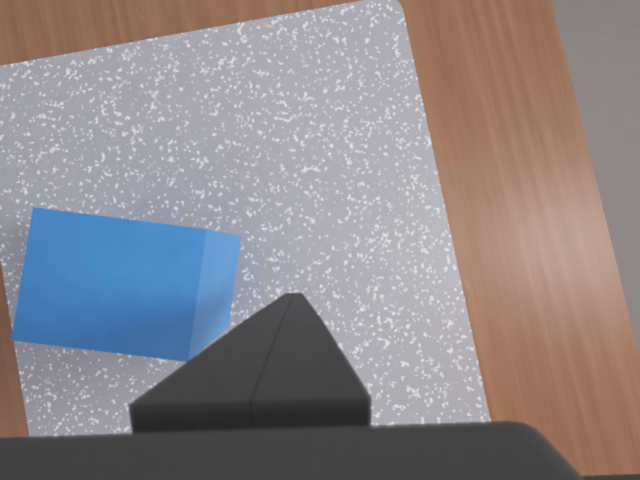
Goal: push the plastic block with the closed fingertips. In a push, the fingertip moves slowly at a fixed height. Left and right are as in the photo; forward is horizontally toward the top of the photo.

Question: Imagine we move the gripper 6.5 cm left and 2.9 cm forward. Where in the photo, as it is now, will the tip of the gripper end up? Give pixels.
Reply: [149, 239]

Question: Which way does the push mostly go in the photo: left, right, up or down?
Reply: left

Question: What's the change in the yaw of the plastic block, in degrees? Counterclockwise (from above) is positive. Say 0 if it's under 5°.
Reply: 22

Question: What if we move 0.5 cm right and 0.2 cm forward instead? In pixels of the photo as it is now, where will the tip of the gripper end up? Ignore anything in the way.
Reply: [304, 299]
